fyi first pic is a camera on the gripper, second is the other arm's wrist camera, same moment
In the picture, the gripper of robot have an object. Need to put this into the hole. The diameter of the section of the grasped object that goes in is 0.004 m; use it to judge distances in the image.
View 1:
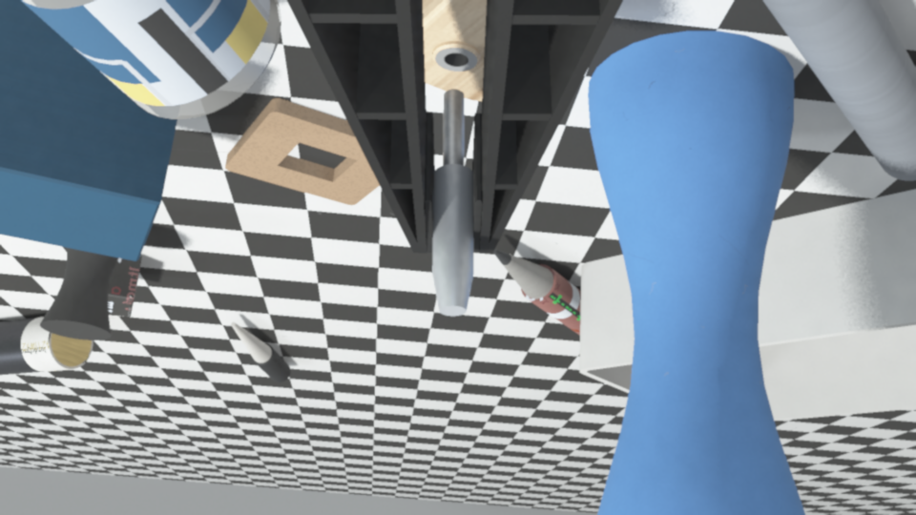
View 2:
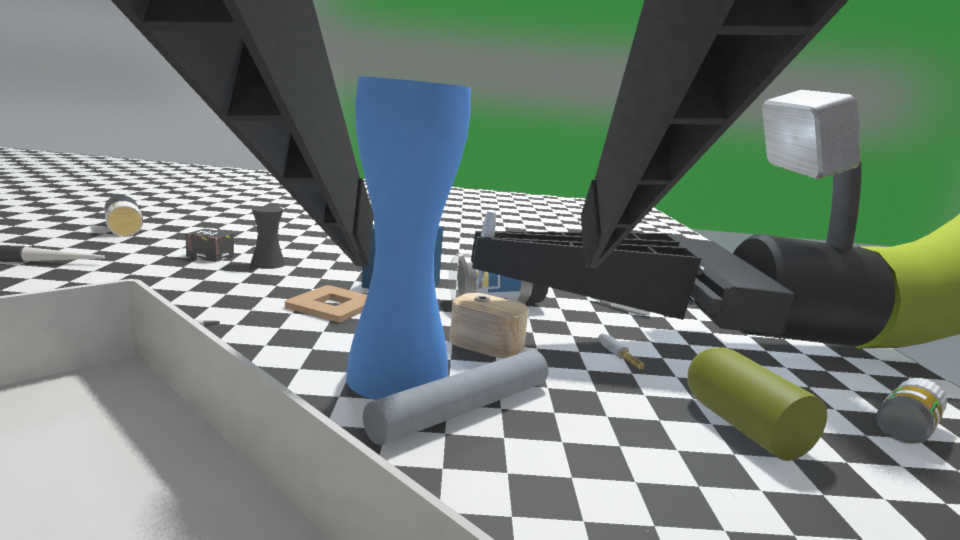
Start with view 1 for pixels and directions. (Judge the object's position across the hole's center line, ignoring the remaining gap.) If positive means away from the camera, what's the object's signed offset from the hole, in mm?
+2.6 mm
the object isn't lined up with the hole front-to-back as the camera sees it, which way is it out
back, away from the camera
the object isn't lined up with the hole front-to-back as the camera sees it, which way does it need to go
forward, toward the camera
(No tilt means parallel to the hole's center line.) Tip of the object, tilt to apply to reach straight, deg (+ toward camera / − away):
4°
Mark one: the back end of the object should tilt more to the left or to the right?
left
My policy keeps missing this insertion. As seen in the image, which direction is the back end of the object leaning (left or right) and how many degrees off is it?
Right, 3 degrees
